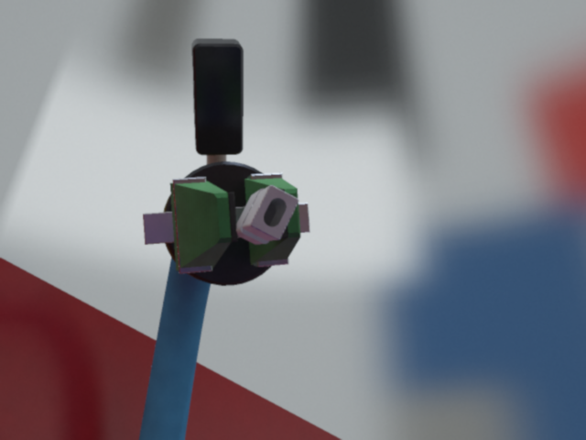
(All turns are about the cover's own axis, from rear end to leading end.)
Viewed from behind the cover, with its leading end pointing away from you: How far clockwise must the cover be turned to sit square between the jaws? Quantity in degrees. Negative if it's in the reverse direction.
31

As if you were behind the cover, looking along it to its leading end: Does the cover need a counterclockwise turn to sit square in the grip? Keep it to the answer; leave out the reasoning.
No
